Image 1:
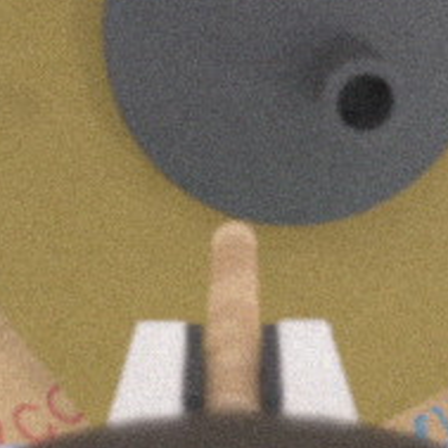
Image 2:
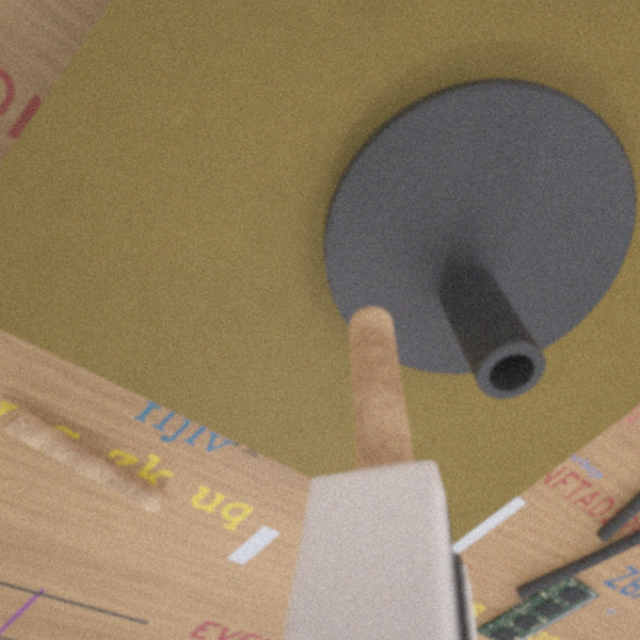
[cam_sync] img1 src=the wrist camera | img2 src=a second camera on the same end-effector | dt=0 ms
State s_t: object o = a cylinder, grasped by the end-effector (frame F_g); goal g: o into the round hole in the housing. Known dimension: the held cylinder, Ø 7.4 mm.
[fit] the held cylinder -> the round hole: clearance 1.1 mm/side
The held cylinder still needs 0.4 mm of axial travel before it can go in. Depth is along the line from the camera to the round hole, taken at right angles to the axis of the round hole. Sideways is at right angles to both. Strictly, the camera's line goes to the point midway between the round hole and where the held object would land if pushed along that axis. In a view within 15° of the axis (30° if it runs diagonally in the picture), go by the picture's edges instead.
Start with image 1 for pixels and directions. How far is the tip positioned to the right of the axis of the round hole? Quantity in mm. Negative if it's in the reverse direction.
-26.9
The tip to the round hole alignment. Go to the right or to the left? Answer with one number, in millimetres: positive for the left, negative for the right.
-26.9
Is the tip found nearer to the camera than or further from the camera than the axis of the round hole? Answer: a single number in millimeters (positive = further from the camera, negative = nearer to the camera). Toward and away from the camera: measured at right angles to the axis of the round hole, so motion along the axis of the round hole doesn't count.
17.6
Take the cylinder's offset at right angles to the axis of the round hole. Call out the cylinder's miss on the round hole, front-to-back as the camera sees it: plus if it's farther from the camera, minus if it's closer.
+17.6 mm
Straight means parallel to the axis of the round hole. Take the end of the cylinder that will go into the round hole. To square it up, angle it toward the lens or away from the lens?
Away from the lens
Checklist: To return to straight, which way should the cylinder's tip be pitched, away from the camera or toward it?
The tip should be pitched 5° away from the camera.
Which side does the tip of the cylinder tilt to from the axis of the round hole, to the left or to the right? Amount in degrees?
Right, 1 deg
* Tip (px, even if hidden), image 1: (234, 240)
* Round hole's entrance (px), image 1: (365, 103)
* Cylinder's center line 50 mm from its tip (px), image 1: (232, 399)
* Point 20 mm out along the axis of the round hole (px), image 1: (383, 129)
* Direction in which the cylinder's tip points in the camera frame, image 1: [0.02, -0.49, 0.87]
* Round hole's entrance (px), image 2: (512, 372)
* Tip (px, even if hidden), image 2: (370, 322)
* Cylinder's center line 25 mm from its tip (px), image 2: (381, 430)
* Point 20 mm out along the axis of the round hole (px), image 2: (554, 449)
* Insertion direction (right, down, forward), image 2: [-0.17, -0.52, 0.84]
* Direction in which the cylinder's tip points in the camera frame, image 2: [-0.09, -0.54, 0.84]
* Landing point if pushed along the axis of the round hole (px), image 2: (370, 321)
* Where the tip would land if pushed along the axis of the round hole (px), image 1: (234, 240)
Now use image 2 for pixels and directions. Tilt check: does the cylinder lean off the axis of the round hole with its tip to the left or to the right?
Right
